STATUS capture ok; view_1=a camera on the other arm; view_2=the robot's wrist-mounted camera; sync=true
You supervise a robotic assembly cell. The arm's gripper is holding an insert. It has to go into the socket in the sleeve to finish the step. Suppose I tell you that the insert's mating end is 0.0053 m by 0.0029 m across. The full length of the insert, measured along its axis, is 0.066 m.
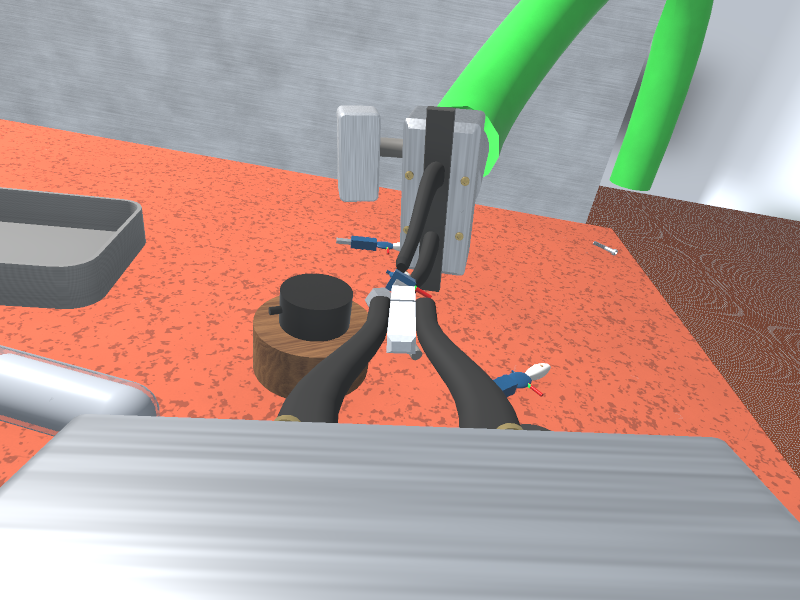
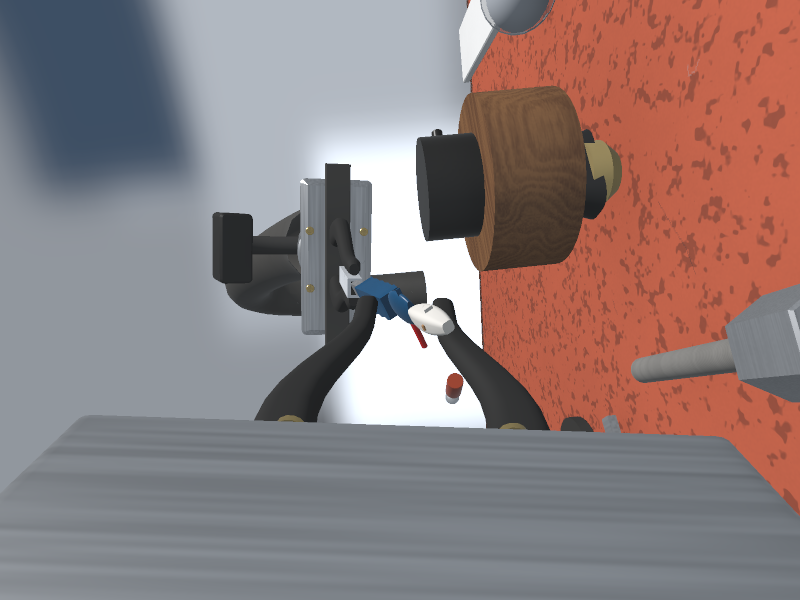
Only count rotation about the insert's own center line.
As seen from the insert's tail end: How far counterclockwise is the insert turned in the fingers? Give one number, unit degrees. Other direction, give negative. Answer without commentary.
+29
